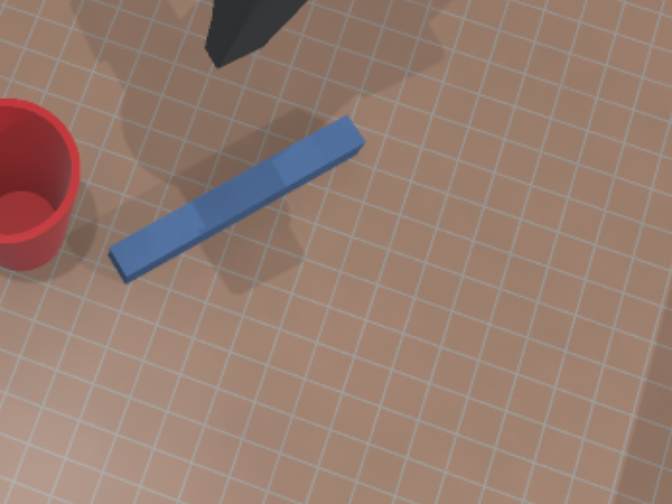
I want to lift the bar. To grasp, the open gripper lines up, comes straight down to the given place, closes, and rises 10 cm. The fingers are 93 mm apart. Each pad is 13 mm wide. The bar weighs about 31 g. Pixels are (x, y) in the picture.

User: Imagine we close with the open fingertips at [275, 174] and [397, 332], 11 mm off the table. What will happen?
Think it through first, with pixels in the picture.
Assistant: Way in: a finger hits the bar at [266, 176].
Answer: A finger hits the bar on the way in.
